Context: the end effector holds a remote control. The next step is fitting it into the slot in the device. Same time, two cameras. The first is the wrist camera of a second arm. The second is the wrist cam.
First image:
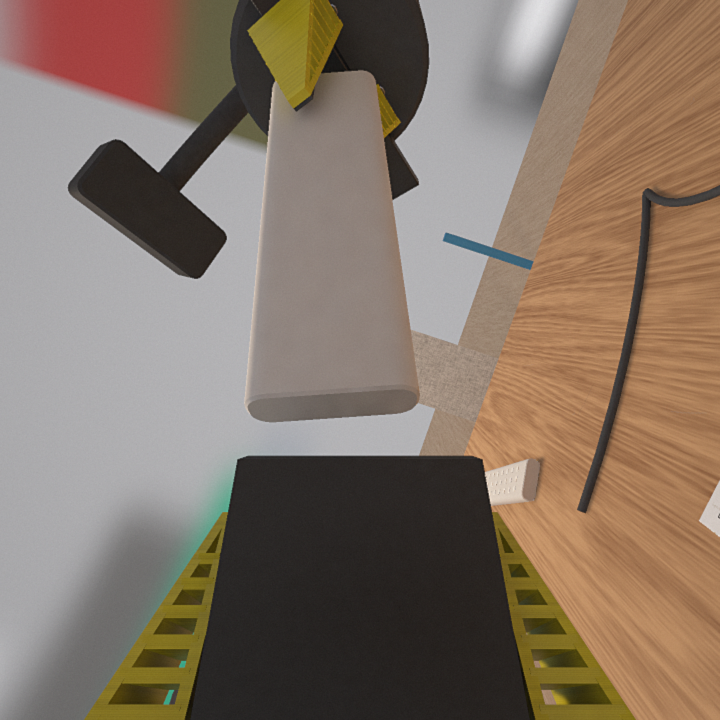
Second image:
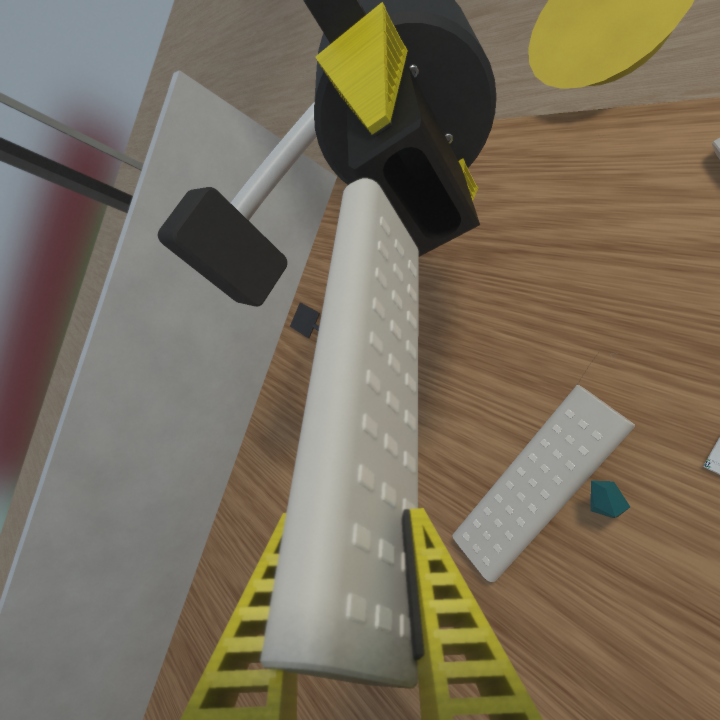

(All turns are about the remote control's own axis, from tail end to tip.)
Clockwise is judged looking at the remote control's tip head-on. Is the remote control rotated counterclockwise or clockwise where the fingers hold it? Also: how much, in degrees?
31° clockwise
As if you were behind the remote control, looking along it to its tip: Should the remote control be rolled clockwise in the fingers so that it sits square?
Yes
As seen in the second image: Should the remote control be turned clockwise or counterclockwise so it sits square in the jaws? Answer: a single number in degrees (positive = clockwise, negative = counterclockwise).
+31
